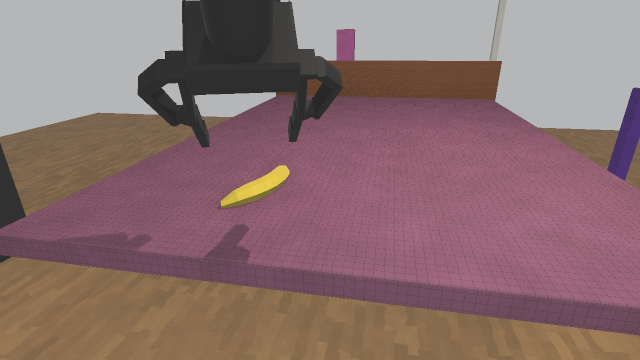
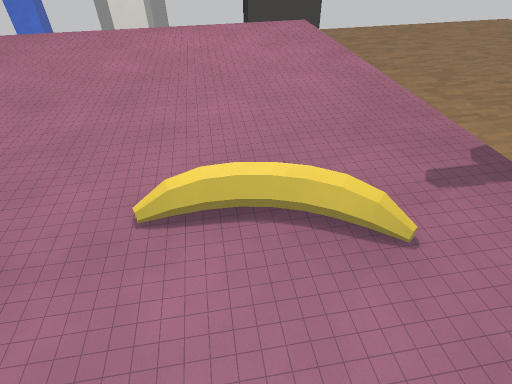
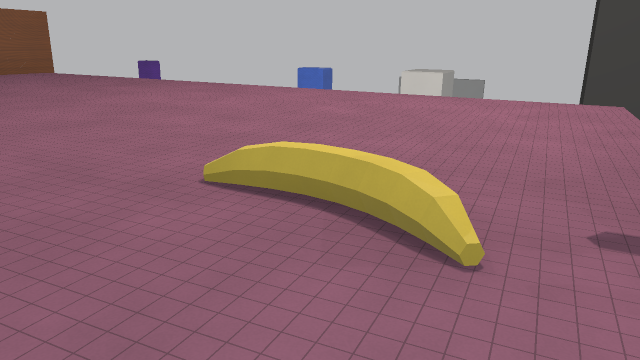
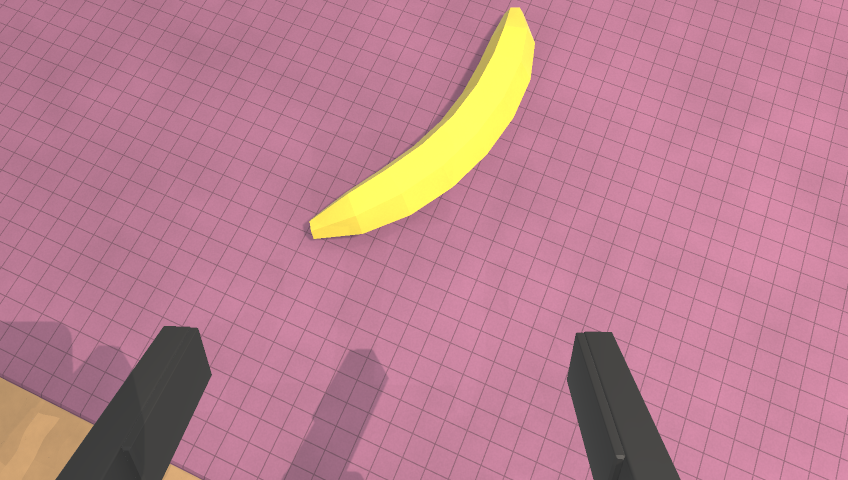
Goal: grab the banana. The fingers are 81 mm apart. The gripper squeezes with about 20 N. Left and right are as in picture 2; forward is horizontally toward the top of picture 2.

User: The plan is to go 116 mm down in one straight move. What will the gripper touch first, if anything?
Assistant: The table
